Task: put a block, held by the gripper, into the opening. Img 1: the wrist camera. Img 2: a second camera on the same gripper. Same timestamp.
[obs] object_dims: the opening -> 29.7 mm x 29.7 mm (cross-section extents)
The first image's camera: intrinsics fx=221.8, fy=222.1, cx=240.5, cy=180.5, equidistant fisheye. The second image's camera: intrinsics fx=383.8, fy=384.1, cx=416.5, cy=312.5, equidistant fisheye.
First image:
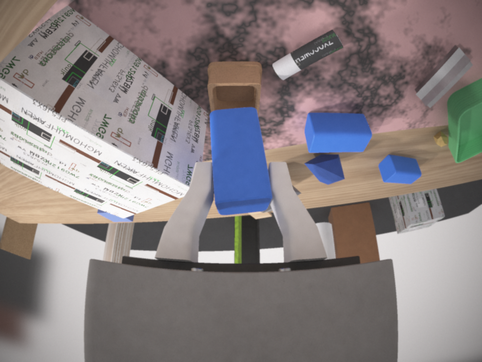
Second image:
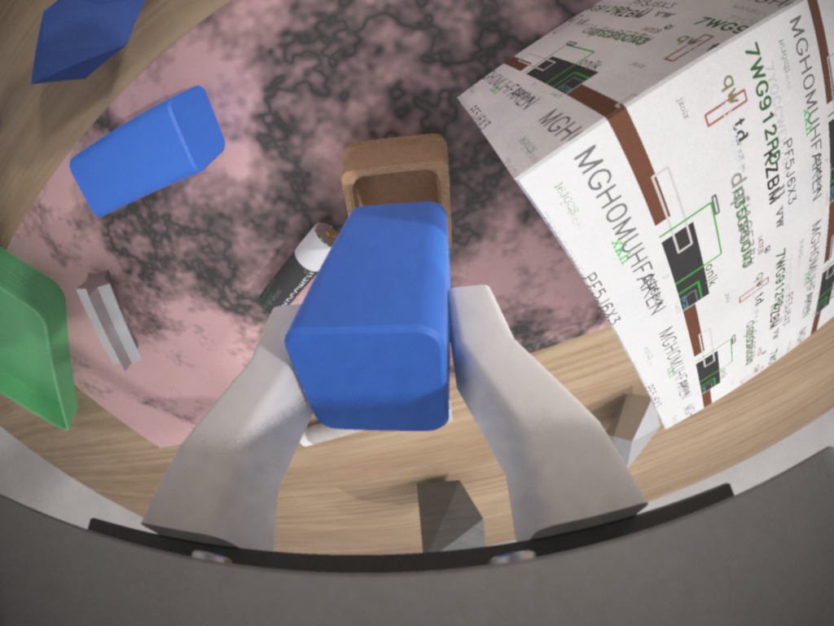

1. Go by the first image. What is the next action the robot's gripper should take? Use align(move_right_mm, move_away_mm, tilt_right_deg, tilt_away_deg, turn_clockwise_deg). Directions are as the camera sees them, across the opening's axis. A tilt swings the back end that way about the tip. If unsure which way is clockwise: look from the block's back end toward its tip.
align(0.2, 1.1, -7, -6, 0)
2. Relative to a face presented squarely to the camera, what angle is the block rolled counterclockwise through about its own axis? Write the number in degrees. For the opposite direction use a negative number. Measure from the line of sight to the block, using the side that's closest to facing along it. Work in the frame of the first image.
-3
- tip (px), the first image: (233, 121)
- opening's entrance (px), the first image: (234, 103)
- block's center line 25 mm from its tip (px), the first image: (237, 155)
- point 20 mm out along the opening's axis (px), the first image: (233, 123)
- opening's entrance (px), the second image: (399, 213)
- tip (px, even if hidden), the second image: (401, 246)
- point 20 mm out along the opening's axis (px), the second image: (400, 244)
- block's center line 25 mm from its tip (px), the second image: (390, 293)
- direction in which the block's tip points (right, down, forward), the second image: [0.07, -0.61, 0.79]
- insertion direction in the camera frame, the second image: [-0.05, -0.69, 0.73]
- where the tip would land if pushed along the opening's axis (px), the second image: (400, 215)
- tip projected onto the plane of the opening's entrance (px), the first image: (234, 102)
